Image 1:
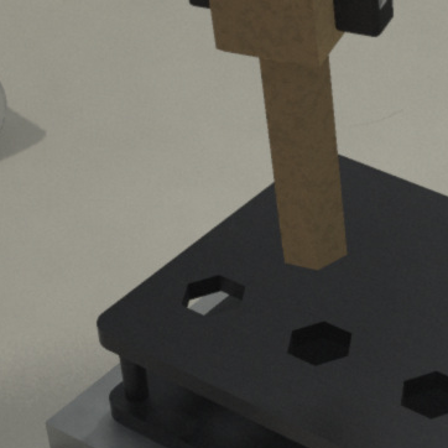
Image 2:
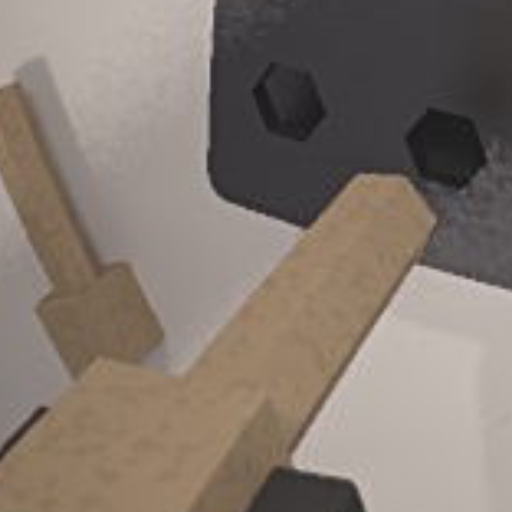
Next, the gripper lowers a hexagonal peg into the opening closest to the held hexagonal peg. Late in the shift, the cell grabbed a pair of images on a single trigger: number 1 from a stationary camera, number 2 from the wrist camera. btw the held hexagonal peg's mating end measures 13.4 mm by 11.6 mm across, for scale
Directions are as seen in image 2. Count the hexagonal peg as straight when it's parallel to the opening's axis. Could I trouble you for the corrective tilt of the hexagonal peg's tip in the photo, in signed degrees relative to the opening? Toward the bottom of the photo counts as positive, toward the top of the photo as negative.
+3°
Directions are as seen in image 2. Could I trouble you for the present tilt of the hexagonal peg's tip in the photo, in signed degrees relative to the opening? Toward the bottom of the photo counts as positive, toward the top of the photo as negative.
-3°
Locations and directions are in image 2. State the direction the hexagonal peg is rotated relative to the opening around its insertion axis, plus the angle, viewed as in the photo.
counterclockwise, 14°
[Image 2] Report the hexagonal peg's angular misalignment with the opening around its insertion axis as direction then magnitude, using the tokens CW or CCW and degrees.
CCW 14
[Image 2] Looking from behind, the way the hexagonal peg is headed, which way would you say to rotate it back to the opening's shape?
Clockwise.
